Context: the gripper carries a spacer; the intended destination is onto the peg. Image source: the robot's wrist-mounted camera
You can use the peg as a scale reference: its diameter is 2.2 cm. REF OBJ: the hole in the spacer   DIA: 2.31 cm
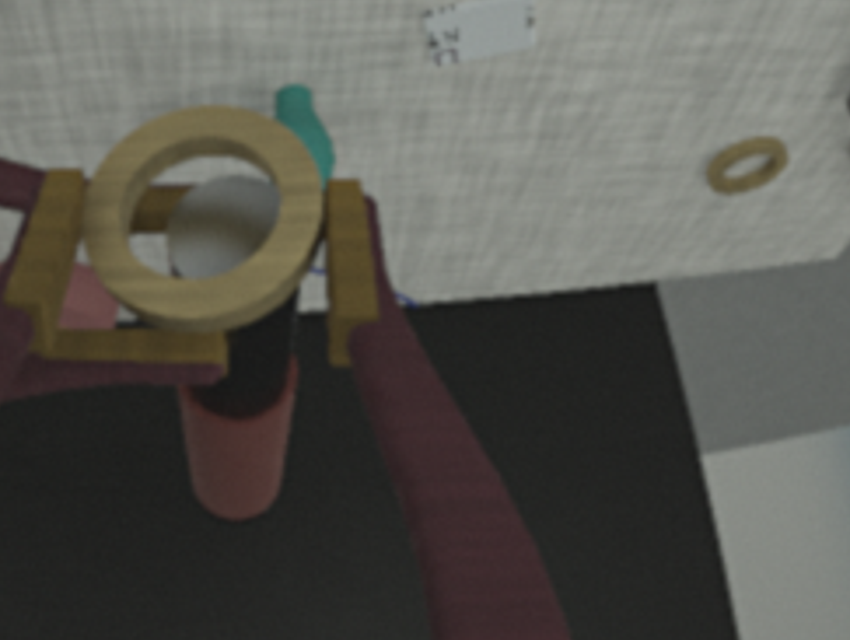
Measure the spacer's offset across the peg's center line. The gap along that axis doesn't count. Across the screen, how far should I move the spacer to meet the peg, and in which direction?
5 mm to the right
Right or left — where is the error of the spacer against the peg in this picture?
Left
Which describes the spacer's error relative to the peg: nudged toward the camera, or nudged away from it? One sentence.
It's nudged toward the camera.
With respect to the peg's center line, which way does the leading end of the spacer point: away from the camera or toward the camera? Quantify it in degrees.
Toward, 0.7°
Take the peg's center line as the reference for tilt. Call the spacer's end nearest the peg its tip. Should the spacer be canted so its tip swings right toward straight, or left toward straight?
Left
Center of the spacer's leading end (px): (206, 223)
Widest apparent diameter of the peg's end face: 141 px
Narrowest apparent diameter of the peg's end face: 123 px
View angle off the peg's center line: 28.6°
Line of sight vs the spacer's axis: 31.6°
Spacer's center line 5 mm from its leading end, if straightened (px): (205, 206)
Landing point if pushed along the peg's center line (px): (207, 259)
